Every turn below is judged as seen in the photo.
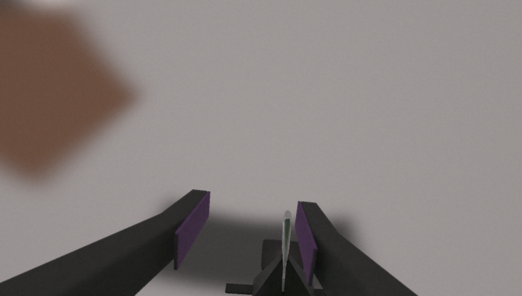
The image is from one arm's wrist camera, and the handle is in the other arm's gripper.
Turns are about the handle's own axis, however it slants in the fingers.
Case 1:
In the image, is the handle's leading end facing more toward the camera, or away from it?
Toward
